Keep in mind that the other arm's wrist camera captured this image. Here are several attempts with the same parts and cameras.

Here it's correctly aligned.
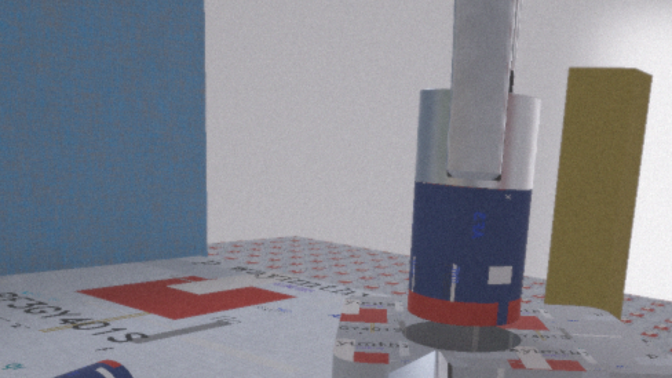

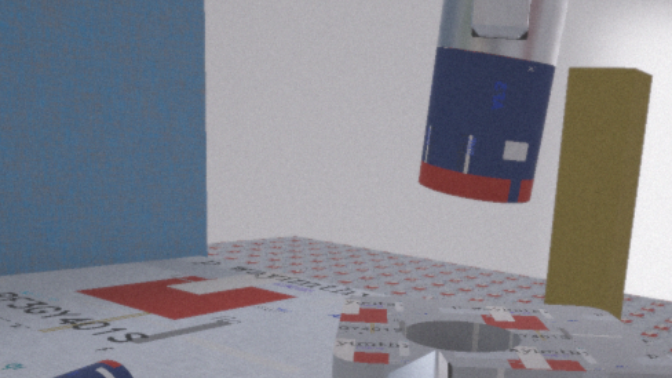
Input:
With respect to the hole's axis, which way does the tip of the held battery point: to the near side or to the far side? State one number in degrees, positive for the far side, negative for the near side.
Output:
6
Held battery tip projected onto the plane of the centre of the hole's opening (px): [463, 329]
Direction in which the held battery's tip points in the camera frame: [-0.16, 0.93, 0.33]

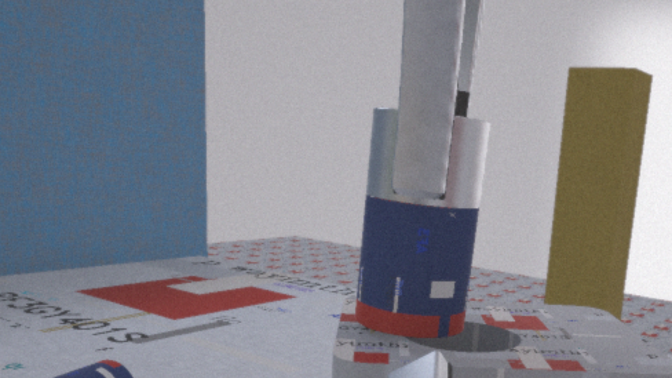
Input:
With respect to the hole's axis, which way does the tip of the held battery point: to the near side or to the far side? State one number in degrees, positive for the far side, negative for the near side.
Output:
0
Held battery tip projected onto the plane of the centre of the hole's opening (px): [409, 326]
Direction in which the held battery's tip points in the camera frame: [-0.12, 0.96, 0.24]

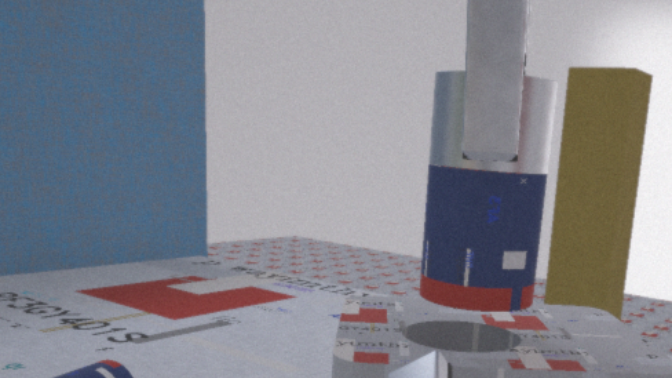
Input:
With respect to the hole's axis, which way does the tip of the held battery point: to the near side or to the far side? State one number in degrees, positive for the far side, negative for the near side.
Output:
1
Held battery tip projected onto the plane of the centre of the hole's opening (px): [472, 336]
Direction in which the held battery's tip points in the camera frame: [-0.08, 0.96, 0.25]

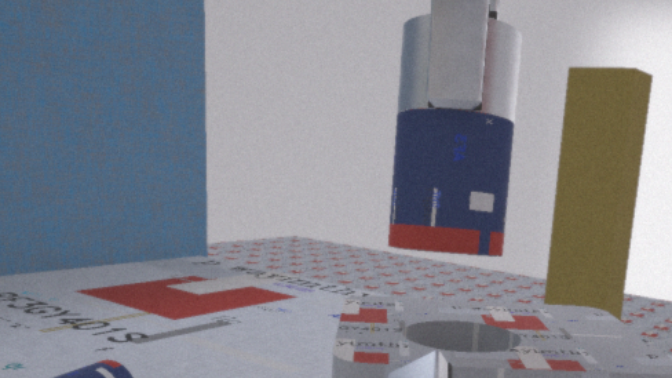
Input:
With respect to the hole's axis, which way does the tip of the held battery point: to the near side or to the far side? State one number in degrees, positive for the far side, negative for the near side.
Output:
-7
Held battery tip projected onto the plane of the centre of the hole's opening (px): [439, 333]
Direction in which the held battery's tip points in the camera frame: [-0.08, 0.99, 0.12]

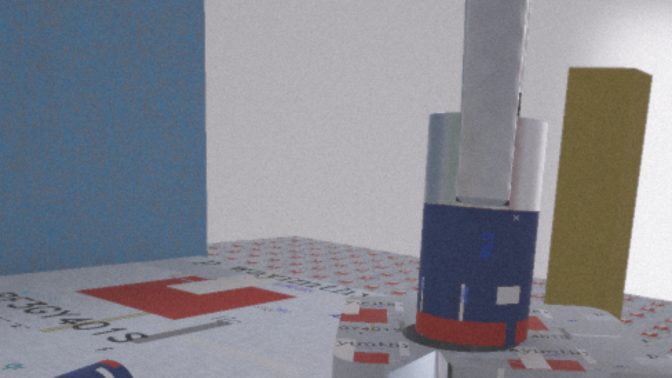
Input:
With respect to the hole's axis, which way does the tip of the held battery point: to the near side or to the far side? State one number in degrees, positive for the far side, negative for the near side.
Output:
-2
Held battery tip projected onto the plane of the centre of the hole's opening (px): [470, 336]
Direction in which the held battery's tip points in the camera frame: [-0.08, 0.98, 0.20]

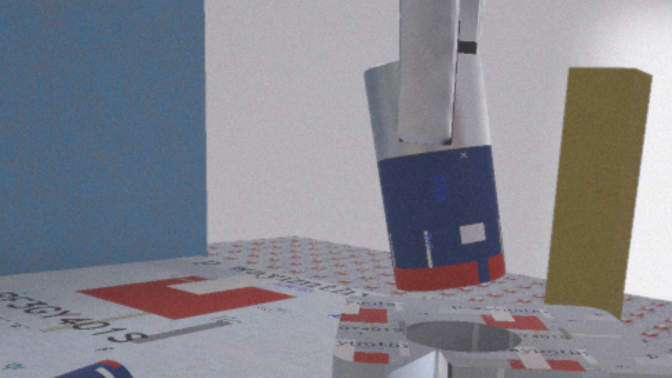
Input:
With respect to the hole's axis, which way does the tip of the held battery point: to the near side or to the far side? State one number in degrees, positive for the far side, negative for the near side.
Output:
-1
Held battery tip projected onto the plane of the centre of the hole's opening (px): [447, 329]
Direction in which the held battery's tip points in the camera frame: [0.13, 0.97, 0.21]

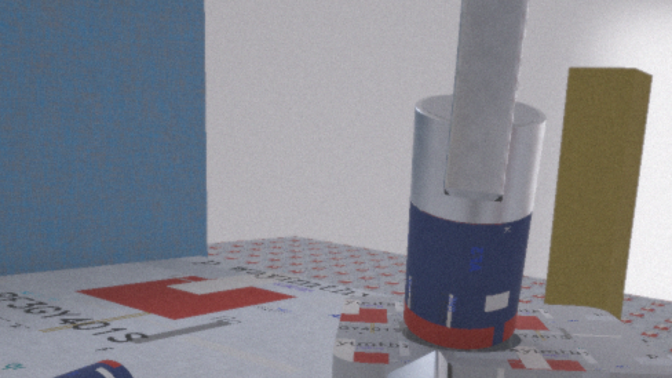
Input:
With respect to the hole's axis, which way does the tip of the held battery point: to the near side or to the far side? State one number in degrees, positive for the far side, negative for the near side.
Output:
16
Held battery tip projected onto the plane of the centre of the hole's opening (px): [458, 334]
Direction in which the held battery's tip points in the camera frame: [-0.09, 0.86, 0.50]
